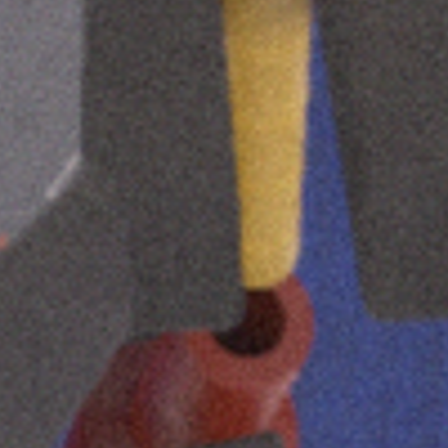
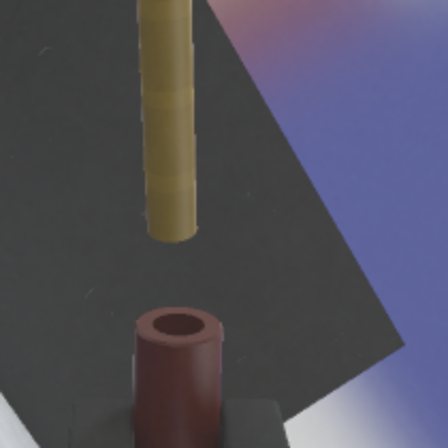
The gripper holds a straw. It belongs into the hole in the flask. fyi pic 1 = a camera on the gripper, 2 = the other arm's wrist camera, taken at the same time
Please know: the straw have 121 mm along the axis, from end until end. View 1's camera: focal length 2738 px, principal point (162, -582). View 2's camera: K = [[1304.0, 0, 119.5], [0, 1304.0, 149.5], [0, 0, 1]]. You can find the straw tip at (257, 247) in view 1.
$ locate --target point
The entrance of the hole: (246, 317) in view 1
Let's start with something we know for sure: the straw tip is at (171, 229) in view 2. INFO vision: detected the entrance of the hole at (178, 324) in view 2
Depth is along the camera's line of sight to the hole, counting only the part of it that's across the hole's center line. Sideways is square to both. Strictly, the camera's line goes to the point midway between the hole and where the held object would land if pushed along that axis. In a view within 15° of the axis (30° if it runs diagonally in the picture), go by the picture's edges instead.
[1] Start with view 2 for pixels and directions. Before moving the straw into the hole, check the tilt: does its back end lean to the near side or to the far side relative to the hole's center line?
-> Near side

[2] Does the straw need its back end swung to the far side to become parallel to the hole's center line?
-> Yes

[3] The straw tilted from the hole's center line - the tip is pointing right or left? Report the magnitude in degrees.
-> Right, 2.6°

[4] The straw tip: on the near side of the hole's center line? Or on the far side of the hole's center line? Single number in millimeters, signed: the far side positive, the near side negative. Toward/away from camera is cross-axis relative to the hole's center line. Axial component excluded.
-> -1.5

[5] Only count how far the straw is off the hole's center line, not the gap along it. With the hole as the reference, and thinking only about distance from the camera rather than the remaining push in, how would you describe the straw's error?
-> Closer to the camera than the target

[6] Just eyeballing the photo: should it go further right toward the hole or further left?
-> It should go further right.
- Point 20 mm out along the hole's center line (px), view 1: (284, 240)
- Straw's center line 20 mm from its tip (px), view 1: (259, 157)
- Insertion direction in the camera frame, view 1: [-0.15, 0.60, 0.79]
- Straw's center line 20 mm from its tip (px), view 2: (167, 103)
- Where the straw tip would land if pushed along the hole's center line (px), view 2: (170, 328)
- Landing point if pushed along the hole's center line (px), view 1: (228, 307)

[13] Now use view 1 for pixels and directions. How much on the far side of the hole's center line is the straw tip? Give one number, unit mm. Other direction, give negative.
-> 0.1

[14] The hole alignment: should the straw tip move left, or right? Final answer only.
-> Right

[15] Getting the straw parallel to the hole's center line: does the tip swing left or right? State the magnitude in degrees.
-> Left, 8.7°

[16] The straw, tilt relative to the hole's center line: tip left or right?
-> Right
